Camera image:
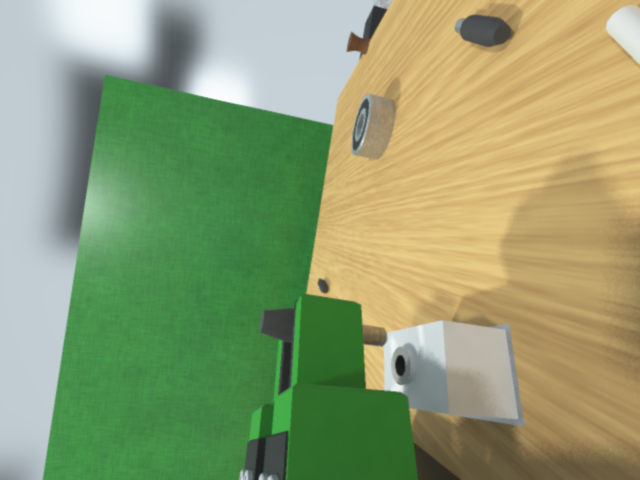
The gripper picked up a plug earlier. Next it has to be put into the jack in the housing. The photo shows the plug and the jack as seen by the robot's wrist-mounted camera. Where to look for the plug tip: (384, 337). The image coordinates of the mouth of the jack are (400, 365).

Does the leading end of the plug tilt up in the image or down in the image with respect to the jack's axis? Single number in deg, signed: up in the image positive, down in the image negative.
0
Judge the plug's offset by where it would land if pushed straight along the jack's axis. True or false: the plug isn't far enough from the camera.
True
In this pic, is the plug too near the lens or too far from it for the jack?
Too near
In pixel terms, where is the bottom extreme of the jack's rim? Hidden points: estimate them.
(399, 376)
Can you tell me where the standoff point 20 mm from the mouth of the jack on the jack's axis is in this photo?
(338, 358)
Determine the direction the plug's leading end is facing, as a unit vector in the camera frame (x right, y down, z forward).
[0.95, 0.19, 0.26]
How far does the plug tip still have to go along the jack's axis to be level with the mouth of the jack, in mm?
7.9 mm
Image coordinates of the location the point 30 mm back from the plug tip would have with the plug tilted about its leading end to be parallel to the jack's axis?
(284, 324)
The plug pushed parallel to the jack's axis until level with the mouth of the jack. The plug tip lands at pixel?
(408, 340)
